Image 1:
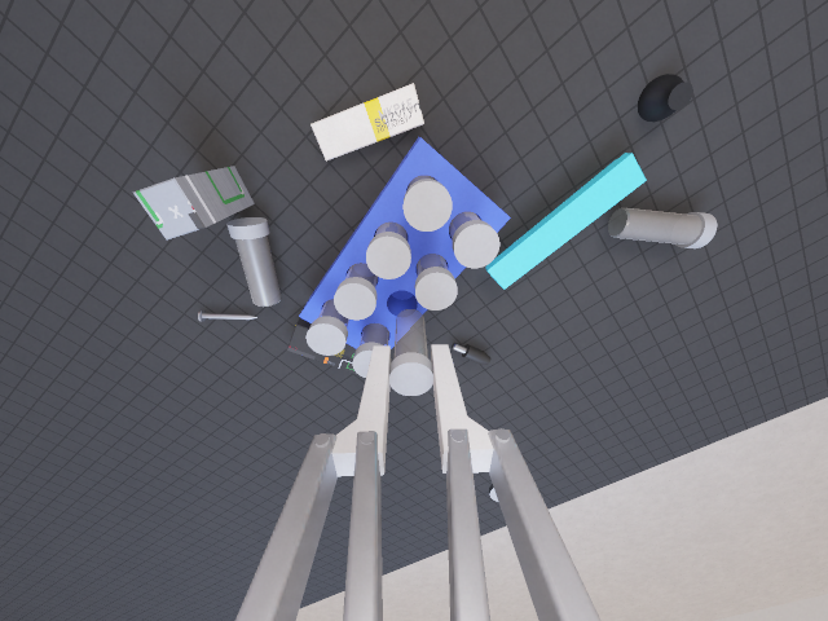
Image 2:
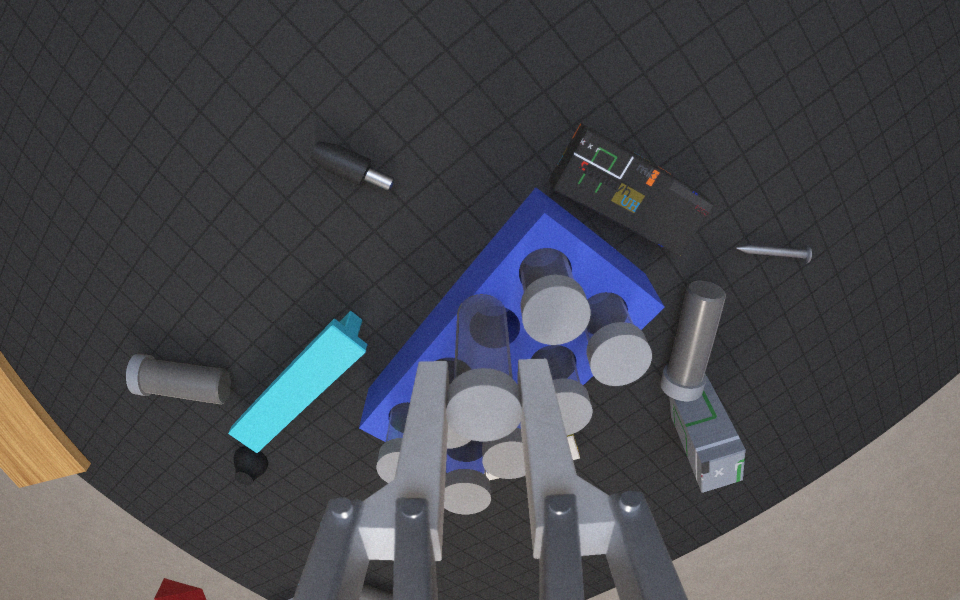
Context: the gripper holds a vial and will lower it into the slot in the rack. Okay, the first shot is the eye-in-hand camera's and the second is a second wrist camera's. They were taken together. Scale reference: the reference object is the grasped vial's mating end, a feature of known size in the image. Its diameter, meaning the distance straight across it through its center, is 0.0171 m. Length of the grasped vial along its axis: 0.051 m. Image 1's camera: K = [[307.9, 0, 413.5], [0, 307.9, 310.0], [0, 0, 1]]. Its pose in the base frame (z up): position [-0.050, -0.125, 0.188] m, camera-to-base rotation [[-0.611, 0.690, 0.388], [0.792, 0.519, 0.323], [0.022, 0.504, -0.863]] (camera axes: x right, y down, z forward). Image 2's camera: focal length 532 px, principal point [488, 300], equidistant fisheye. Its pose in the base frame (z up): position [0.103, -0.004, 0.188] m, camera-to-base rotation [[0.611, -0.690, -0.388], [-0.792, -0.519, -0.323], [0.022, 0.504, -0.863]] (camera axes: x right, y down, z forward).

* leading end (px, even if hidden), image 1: [410, 320]
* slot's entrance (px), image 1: [402, 304]
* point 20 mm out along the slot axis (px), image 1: [401, 322]
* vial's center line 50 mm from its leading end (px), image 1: [411, 378]
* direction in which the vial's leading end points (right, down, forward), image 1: [-0.02, -0.50, 0.86]
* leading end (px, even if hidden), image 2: [481, 314]
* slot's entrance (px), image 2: [494, 327]
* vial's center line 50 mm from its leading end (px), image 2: [483, 411]
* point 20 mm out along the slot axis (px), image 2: [496, 360]
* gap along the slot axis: 4.6 mm
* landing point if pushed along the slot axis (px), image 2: [481, 307]
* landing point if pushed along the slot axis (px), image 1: [410, 316]
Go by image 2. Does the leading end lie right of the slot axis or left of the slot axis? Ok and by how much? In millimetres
left, 4.4 mm
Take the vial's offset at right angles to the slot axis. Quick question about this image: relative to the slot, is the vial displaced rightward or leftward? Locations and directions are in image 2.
It's displaced leftward.
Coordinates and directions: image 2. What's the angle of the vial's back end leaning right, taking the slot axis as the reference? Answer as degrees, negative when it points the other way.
0
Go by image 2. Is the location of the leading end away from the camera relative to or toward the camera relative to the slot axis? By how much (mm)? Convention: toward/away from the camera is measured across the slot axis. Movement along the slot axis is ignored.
toward, 8.8 mm
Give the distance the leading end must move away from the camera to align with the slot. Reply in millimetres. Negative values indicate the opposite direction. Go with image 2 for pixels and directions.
+8.8
